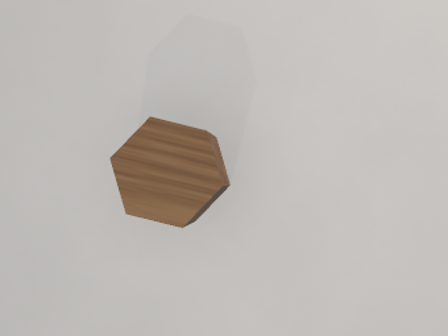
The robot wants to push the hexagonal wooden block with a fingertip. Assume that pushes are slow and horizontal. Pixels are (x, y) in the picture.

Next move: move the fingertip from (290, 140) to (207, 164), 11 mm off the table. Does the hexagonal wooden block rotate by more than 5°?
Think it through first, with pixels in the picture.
In the picture, it goes mostly left.
The center of mass is at (174, 172).
The push's line passes through the center of mass.
Pushing left, through the center of mass, slides it with almost no turn.
Answer: No
